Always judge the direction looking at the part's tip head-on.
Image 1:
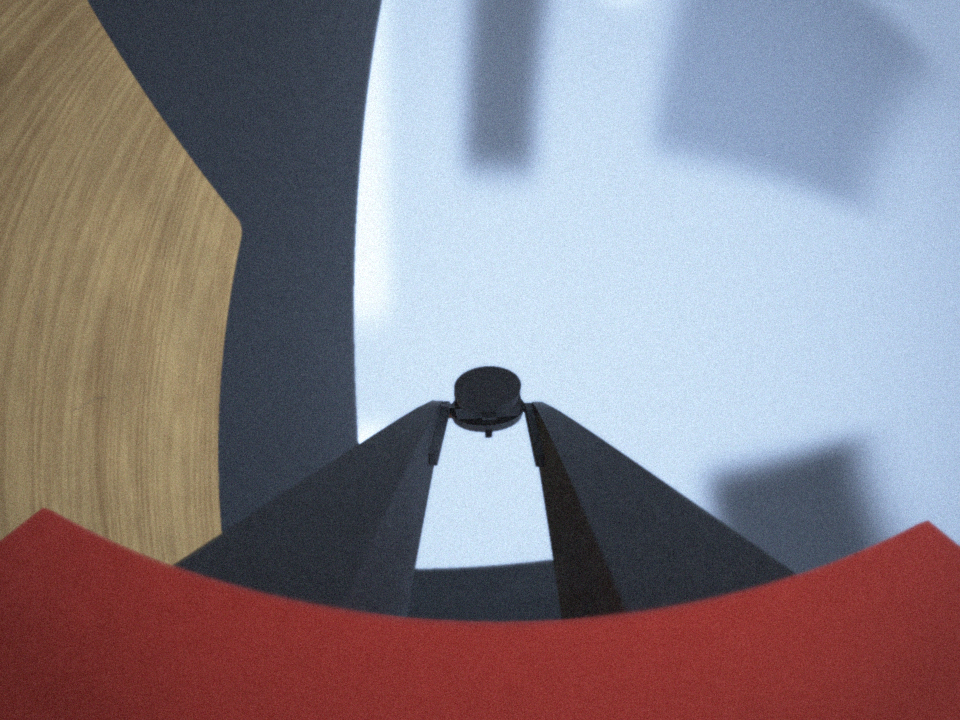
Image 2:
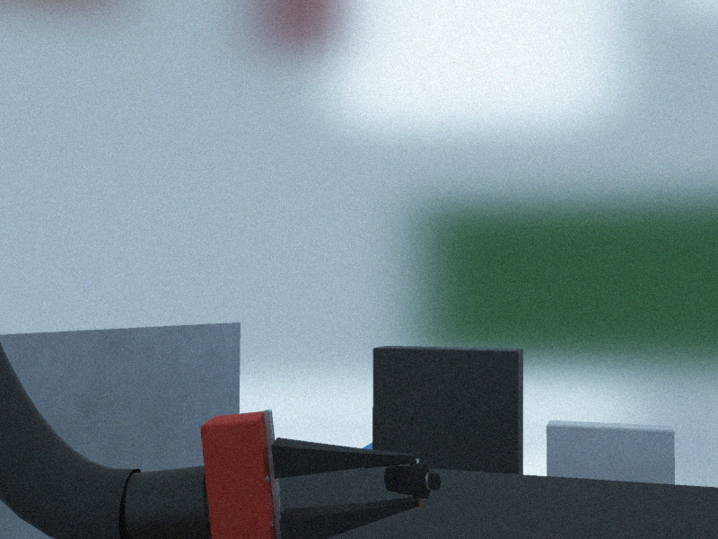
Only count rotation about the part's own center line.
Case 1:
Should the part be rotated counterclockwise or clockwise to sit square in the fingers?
counterclockwise
